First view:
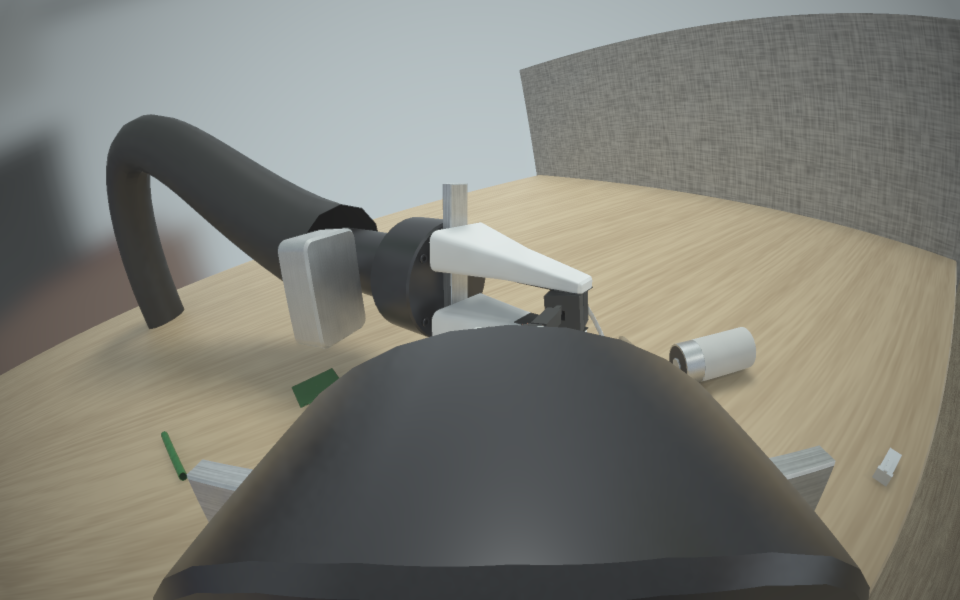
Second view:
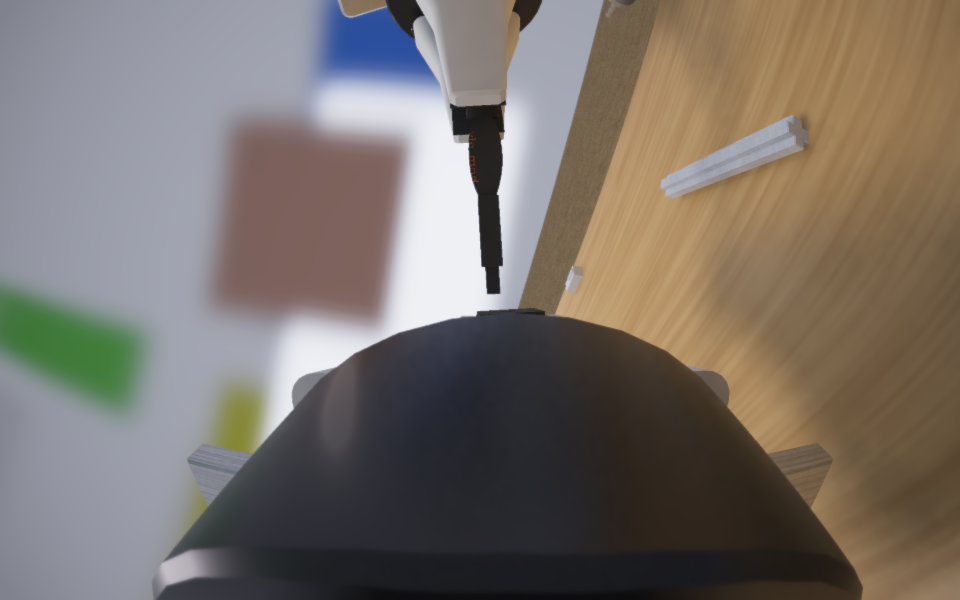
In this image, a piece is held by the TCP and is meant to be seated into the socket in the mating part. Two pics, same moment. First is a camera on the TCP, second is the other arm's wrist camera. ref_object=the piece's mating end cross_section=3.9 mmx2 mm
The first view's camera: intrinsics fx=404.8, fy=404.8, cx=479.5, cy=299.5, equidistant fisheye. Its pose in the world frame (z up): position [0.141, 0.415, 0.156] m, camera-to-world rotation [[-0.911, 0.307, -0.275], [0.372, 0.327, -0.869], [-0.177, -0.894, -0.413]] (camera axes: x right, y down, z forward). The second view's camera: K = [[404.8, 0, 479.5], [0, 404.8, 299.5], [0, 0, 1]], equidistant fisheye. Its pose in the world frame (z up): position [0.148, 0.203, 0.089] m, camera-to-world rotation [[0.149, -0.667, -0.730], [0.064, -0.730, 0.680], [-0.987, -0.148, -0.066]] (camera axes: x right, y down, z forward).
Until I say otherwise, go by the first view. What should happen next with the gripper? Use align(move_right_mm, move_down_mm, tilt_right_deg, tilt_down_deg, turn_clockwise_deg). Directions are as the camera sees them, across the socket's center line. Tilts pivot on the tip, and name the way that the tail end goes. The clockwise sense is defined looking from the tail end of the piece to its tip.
align(0.5, 4.2, 2, 1, -3)
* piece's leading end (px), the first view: (559, 309)
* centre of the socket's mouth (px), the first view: (562, 315)
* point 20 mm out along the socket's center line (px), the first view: (551, 331)
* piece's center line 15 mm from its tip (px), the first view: (549, 320)
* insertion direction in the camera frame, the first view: [0.40, -0.26, 0.88]
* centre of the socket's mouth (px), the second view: (508, 311)
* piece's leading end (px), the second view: (493, 294)
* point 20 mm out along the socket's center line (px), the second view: (505, 241)
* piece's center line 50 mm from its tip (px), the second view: (483, 125)
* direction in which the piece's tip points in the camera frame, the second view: [0.06, 1.00, 0.08]
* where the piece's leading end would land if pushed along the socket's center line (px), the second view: (494, 311)
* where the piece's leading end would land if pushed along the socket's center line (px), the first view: (561, 306)

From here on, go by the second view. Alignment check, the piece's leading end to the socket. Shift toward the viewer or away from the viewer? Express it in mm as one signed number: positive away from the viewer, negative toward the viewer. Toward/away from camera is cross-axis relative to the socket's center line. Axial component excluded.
0
